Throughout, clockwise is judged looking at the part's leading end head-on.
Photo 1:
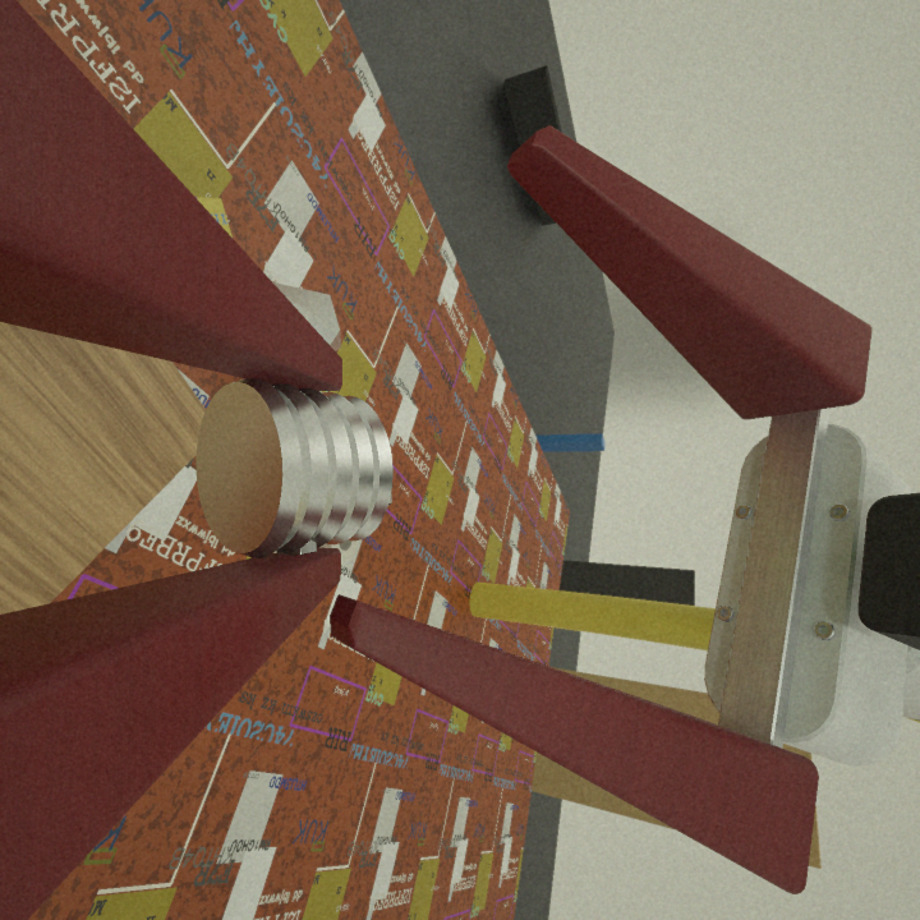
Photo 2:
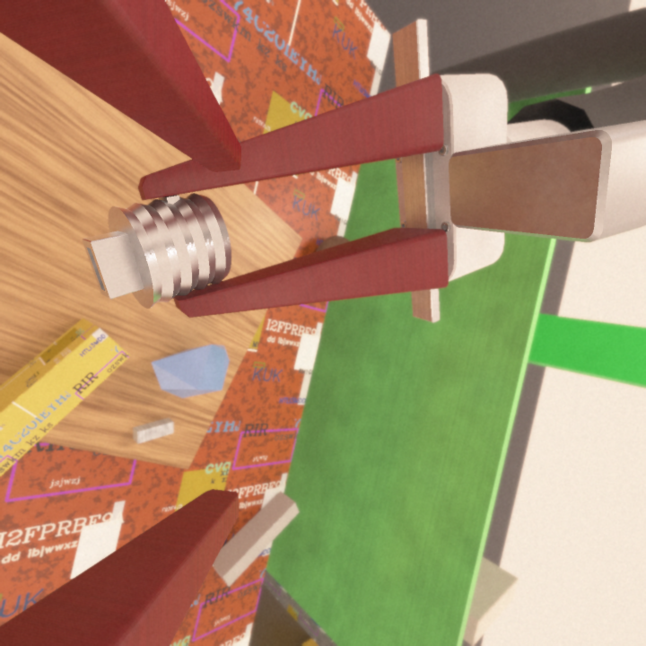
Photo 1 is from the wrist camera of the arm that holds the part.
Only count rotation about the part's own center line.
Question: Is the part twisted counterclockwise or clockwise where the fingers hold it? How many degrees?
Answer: 7 degrees clockwise
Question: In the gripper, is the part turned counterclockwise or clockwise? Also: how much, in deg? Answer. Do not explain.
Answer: 7 degrees clockwise
